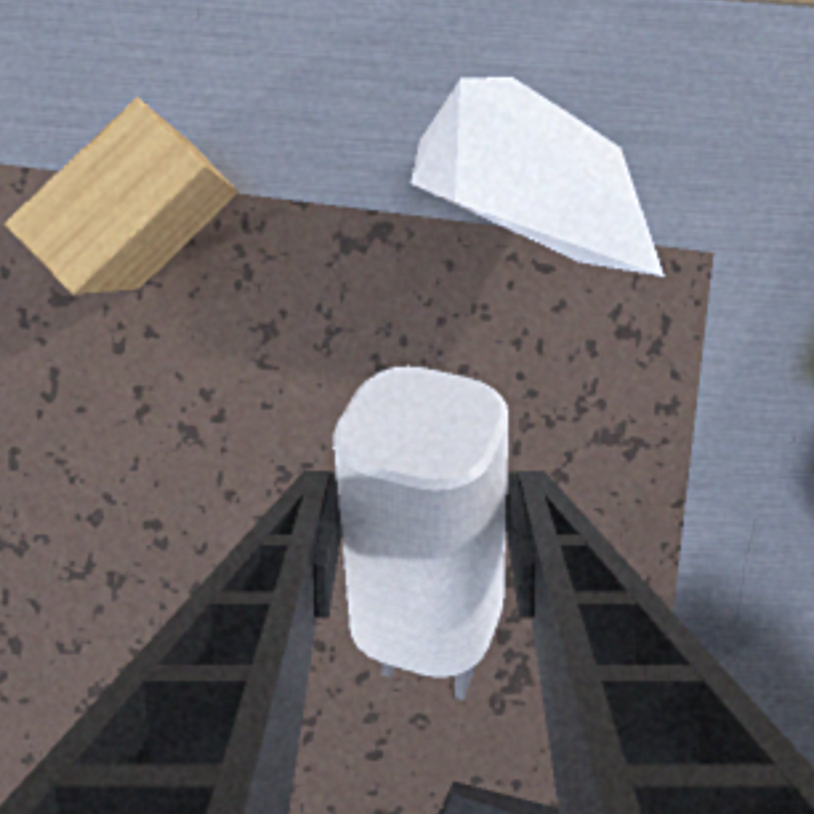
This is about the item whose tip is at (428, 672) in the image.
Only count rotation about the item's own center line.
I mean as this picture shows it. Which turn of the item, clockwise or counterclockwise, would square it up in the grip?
counterclockwise
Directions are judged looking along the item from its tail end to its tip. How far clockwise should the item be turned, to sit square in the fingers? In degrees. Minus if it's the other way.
-20
